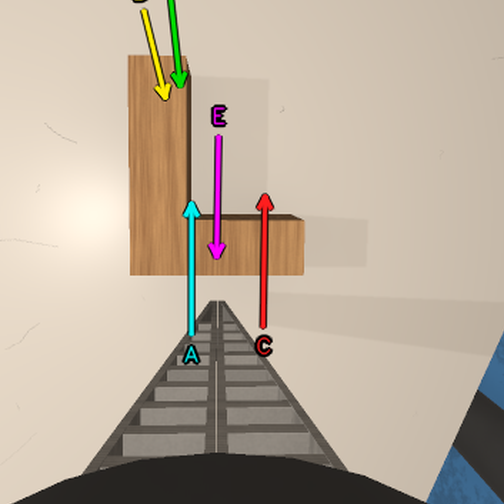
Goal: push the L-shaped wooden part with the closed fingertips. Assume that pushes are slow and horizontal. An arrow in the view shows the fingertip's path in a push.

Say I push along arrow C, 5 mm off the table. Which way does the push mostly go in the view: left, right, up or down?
up

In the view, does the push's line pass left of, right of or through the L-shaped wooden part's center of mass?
Right of it

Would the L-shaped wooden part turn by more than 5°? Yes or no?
Yes
